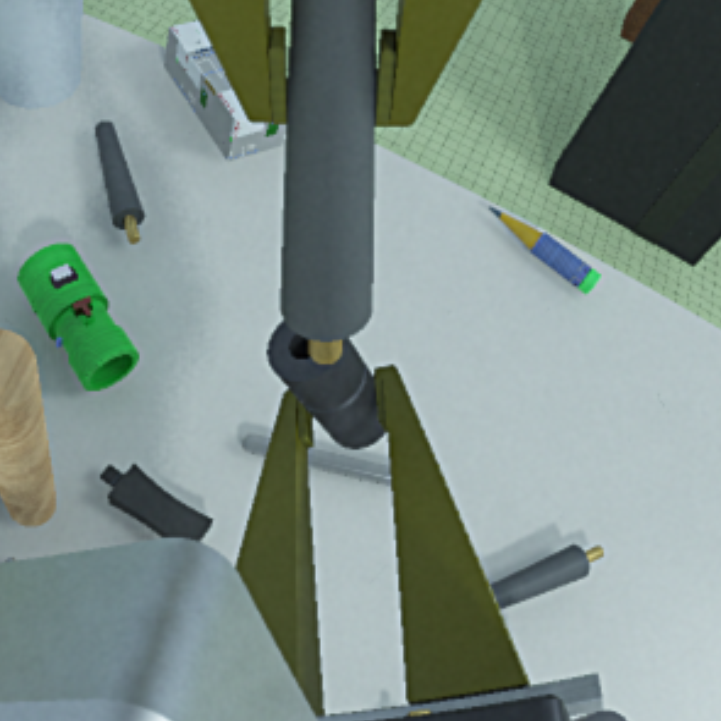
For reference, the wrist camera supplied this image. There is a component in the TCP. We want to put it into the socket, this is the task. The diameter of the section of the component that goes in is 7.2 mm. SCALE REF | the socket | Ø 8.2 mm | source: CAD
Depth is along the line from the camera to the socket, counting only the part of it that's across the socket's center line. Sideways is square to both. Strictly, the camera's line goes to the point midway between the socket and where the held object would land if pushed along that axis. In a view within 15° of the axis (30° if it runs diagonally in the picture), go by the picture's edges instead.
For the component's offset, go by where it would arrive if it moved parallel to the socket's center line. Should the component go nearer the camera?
No
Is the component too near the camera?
Yes
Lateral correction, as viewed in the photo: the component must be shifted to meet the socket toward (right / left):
Left
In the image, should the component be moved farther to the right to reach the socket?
No
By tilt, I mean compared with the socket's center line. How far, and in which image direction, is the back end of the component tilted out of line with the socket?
21.8° to the right
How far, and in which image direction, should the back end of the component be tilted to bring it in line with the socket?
21.8° to the left
